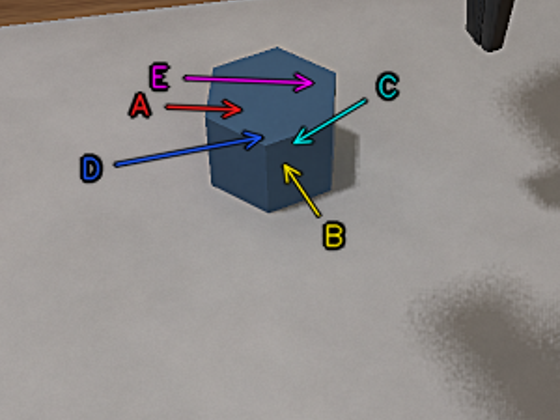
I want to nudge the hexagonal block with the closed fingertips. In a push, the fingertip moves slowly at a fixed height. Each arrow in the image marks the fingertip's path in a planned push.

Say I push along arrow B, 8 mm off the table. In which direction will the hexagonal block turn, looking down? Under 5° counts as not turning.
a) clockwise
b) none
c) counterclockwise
b

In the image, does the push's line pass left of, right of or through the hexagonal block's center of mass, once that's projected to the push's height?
Through it

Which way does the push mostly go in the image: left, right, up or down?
up

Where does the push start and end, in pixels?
From (318, 215) to (285, 165)
